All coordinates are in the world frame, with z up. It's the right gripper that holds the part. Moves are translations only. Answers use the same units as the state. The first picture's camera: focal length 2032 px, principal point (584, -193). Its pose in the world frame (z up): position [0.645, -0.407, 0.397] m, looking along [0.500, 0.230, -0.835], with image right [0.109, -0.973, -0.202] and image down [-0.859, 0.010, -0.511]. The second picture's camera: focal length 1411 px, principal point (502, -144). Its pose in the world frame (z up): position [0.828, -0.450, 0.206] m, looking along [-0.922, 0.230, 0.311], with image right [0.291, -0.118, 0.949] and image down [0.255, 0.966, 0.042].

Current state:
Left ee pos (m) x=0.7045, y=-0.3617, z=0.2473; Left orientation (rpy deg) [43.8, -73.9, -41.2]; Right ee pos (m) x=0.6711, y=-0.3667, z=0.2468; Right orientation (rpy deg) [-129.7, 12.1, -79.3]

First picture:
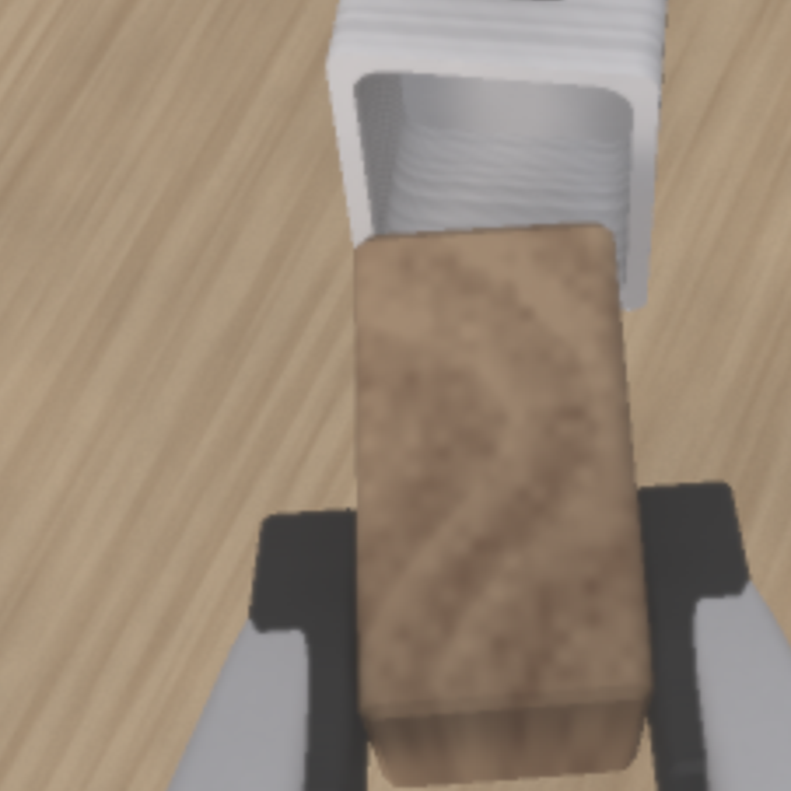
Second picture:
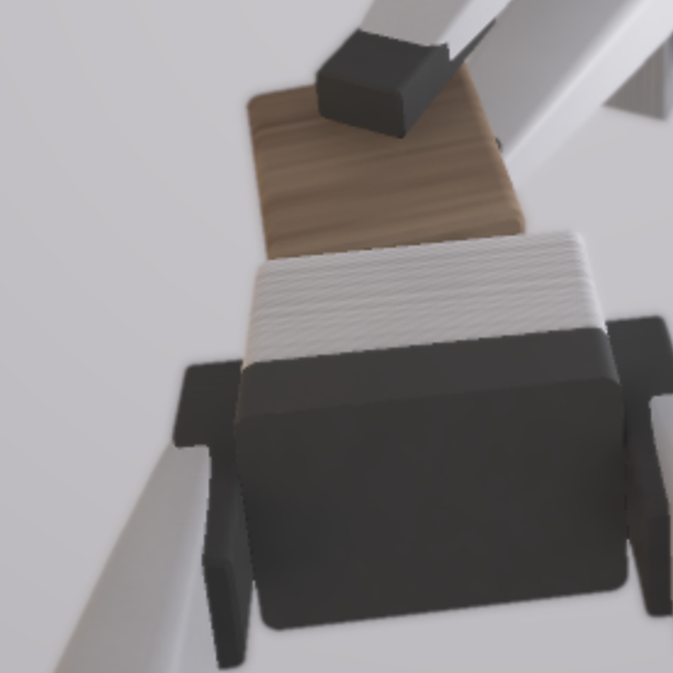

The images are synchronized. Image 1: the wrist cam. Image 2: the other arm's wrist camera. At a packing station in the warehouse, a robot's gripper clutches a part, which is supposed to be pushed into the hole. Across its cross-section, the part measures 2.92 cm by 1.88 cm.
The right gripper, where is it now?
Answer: x=0.6711, y=-0.3667, z=0.2468
